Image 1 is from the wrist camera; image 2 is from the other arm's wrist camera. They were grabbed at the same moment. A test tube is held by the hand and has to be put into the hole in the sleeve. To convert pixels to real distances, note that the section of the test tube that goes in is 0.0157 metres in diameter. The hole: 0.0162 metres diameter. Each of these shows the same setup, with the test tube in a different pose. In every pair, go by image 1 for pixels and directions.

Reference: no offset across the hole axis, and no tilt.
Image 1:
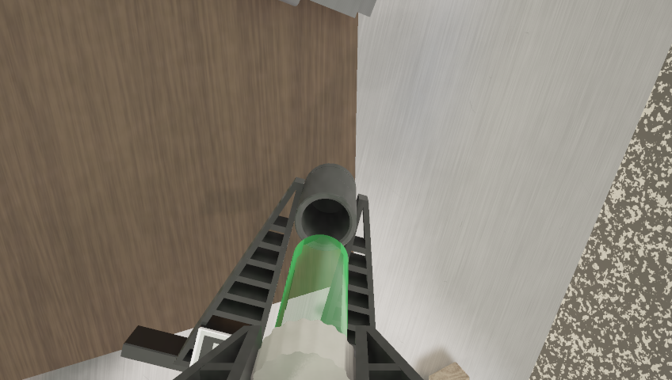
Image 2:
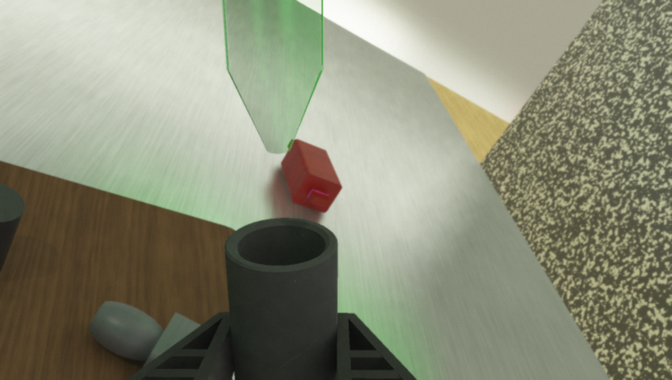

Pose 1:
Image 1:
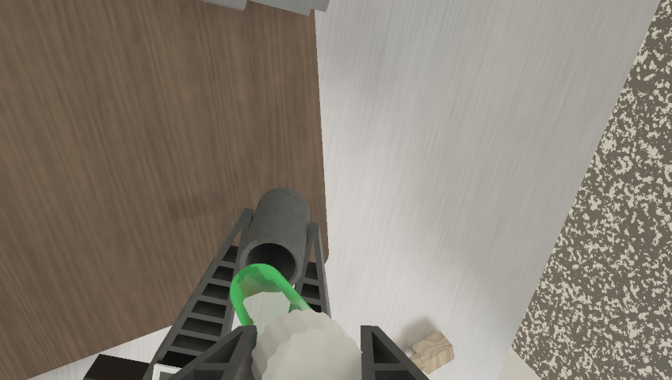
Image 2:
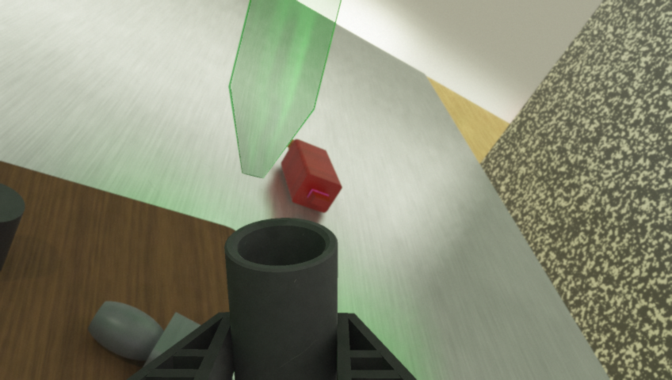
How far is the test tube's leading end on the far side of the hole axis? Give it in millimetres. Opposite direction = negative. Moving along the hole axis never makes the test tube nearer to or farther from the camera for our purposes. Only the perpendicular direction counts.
-2

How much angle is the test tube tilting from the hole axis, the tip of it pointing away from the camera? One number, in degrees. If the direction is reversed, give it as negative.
22
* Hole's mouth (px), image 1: (270, 266)

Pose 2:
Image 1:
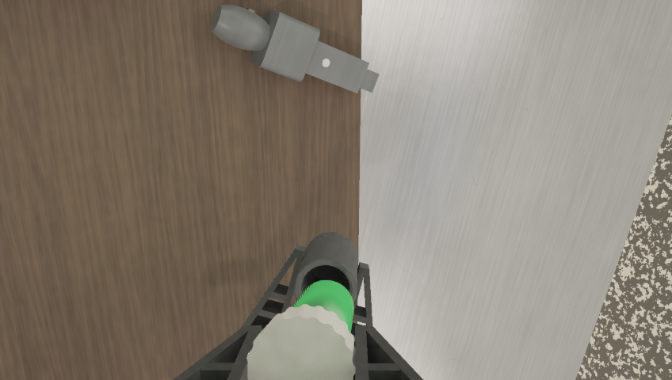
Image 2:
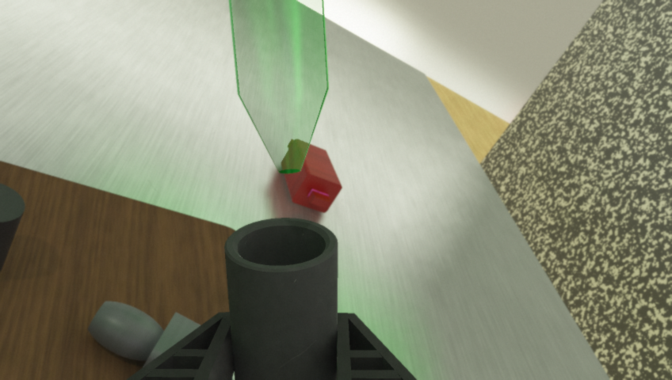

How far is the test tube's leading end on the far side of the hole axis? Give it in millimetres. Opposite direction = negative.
-2

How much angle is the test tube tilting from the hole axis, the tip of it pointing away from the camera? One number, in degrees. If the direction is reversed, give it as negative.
10
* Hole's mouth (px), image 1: (325, 289)

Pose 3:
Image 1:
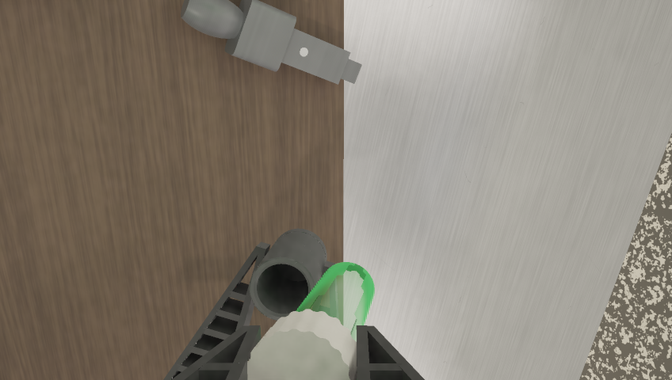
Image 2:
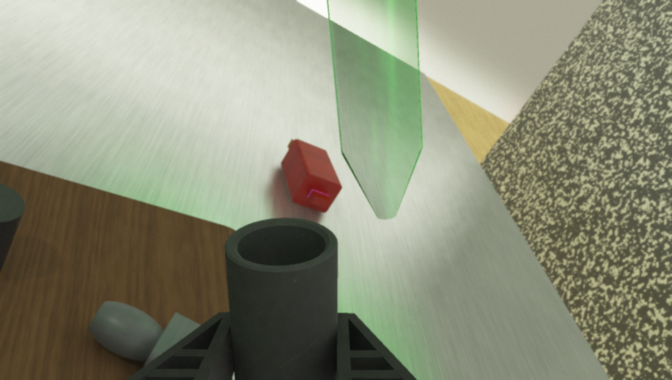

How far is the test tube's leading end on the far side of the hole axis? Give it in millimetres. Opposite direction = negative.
-11

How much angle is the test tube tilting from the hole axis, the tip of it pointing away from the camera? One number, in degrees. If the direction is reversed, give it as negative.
1
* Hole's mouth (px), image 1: (282, 289)

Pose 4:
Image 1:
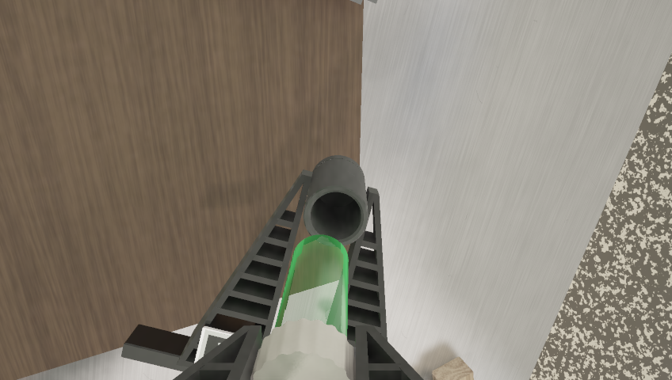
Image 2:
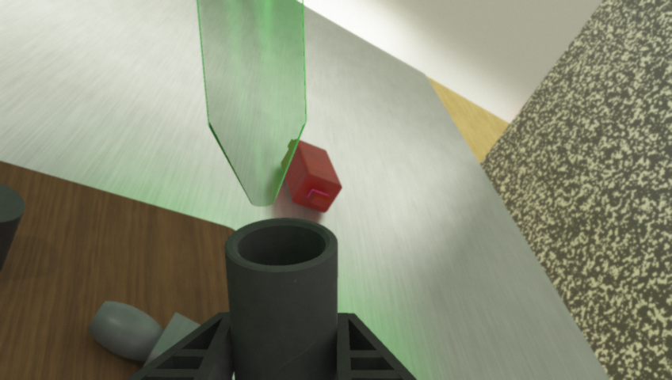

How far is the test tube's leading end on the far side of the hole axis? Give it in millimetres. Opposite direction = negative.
5

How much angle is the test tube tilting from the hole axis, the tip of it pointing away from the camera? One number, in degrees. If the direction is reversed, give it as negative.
1
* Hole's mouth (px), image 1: (335, 217)
